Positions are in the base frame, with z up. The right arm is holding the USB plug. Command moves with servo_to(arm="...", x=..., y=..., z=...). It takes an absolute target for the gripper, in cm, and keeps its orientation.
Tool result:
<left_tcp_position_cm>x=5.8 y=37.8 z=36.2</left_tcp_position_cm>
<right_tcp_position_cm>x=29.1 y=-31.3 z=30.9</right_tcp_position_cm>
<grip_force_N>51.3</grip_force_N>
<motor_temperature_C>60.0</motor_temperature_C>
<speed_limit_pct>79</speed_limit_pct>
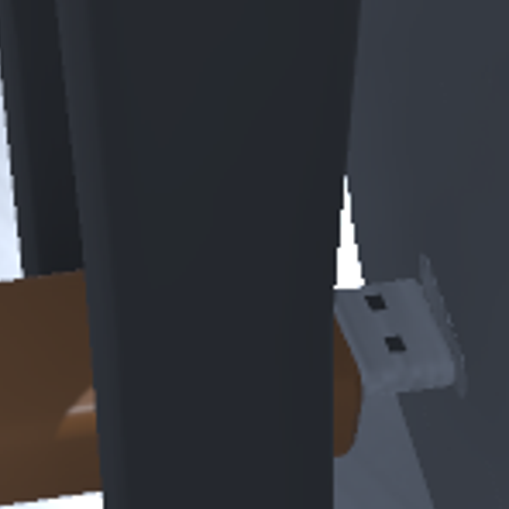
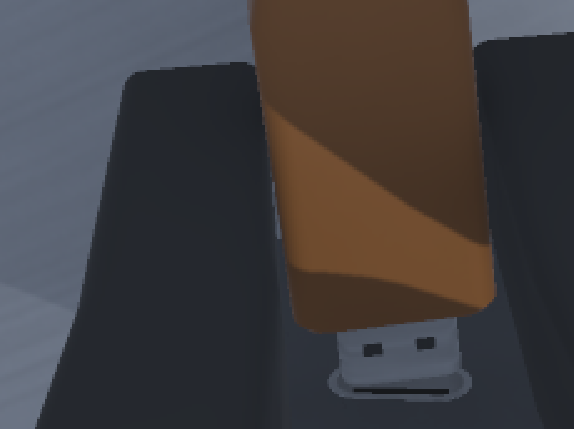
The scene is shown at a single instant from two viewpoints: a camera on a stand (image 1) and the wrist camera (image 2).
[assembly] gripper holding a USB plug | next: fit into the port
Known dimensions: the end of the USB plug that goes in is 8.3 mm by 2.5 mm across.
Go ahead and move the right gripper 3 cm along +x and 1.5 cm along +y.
servo_to(arm="right", x=32.1, y=-29.8, z=30.9)
